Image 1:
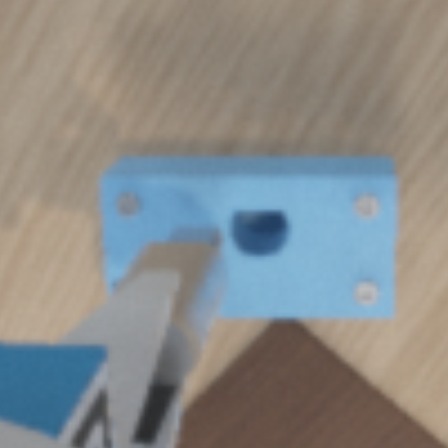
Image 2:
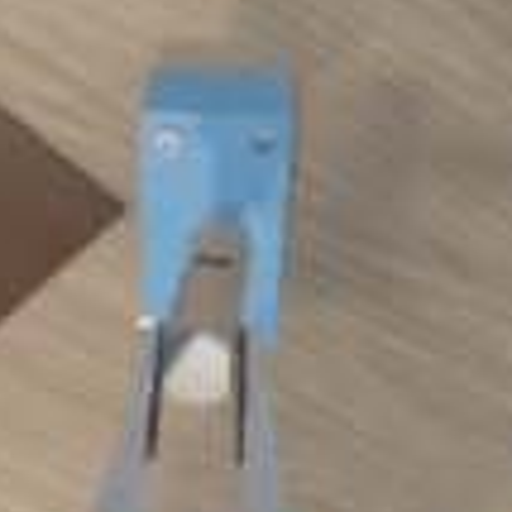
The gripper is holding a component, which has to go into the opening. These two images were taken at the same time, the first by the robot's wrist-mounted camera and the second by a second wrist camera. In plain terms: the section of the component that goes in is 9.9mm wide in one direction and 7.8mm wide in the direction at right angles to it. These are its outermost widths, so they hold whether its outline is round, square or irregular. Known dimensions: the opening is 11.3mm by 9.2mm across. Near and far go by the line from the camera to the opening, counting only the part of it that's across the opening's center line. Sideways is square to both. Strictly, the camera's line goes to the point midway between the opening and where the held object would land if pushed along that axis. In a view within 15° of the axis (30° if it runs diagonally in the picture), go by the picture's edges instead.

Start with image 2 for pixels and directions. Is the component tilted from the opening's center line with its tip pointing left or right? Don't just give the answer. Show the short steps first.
Tip at [229, 220]
30 mm back along its center line: [209, 310]
If it were straight, that would be at [226, 317]
The difference has a component of 17.7 px left
At about 5.85 px/mm, that's 17.7 / 5.85 = 3.0 mm
Its back end leans asin(3.0 / 30) = 6° that way, so its tip points right
=> right

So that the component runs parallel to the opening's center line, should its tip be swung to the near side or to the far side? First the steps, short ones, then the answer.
If it were straight, the component would be seen about 34° from end-on
It's seen about 32° from end-on
Its back end leans 34 - 32 = 2° to the near side, so its tip points to the far side
=> near side

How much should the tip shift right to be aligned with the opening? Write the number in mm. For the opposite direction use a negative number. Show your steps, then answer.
Tip at [229, 220], opening at [230, 248]
Gap along the axis ≈ 6.0 mm
Pushed straight in, it lands at [230, 203]
Its miss has a component of 1.6 px left
Scale that way ≈ 4.98 px/mm
Offset = 1.6 / 4.98 = 0.3 mm
=> 0.3

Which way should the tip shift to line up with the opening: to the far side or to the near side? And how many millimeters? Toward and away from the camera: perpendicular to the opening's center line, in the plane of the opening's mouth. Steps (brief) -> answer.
Image 2: tip at [229, 220], opening at [230, 248]
Image 1: tip at [197, 239], opening at [258, 229]
Let g be the gap along the axis, d the offset away from image 2's camera, and s the offset to the right in image 2
s ≈ -0.3 mm
In image 2 it looks -5.5 mm out along the axis: 0.58 g + 0.82 d = -5.5
In image 1 it looks -10.1 mm across the axis (right is positive): 0.93 d - 0.36 s = -10.1
Solving: g = 6.0 mm, d = -11.0 mm
=> 11.0 mm to the far side

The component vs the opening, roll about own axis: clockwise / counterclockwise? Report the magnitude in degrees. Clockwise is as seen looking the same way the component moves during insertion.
0°
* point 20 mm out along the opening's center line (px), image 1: [247, 259]
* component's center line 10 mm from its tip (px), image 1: [187, 259]
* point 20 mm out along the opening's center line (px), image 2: [228, 309]
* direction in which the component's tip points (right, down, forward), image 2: [0.14, -0.56, 0.82]
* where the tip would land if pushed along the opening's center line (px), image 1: [202, 230]

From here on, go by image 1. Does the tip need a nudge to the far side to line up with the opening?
no

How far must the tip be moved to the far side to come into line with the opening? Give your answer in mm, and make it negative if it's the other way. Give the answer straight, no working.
-5.1

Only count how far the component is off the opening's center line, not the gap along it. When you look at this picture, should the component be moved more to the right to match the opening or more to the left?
right

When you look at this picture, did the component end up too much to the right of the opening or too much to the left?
left
